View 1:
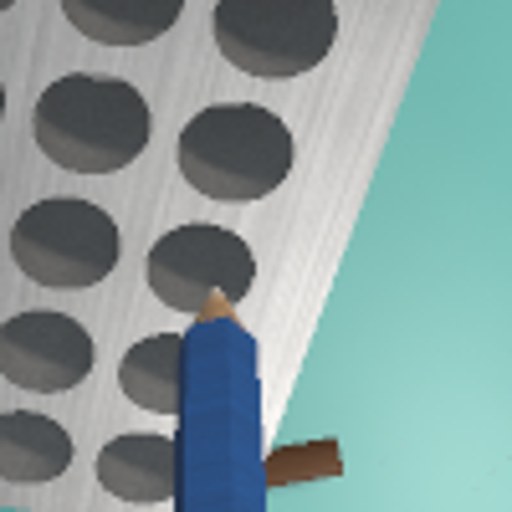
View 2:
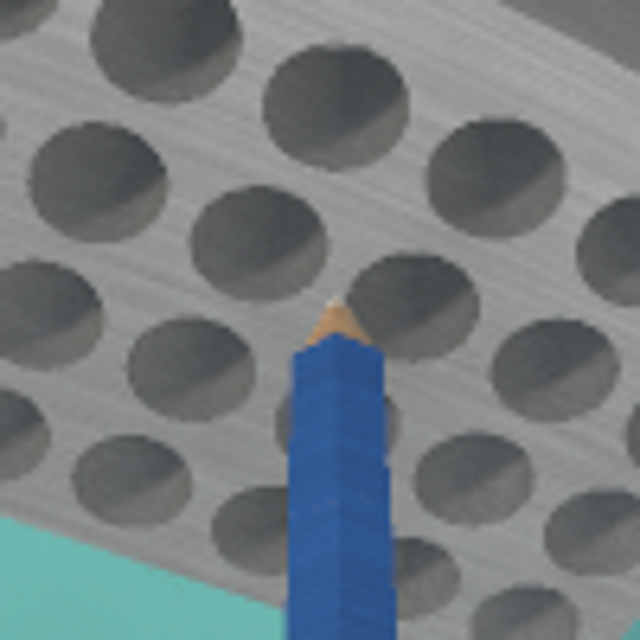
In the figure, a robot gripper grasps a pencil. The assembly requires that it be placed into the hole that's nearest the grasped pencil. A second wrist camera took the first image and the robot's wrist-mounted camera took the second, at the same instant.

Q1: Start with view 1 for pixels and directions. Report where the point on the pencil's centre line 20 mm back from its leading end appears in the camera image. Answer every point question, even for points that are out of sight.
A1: [217, 383]
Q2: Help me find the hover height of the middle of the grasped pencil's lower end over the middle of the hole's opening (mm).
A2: 38.7
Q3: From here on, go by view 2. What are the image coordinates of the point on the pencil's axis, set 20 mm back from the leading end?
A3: [339, 416]
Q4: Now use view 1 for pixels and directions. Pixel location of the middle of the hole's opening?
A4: [235, 153]
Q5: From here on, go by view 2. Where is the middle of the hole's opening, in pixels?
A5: [336, 108]
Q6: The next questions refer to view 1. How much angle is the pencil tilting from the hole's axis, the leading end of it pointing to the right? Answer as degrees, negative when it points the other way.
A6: 0
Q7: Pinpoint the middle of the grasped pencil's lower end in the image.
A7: [216, 289]
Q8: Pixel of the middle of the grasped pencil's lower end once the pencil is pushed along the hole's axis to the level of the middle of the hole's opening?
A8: [213, 156]
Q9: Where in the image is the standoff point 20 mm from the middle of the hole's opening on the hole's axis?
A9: [238, 215]
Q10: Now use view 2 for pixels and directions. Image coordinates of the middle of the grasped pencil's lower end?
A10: [337, 299]
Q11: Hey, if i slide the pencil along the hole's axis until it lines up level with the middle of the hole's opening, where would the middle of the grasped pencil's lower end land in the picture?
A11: [335, 132]
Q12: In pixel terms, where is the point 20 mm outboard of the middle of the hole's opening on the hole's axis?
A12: [337, 184]
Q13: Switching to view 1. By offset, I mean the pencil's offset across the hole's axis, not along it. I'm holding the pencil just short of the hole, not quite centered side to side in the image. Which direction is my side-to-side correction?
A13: Rightward.
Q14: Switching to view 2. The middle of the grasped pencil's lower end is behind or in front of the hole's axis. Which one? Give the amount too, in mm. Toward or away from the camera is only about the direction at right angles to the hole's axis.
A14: 3.3 mm behind
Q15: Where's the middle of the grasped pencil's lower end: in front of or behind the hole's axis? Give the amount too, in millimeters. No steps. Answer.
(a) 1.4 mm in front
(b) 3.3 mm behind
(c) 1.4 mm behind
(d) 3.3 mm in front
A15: b
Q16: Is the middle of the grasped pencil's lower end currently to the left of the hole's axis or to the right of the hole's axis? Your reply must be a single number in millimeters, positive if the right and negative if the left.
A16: -0.1
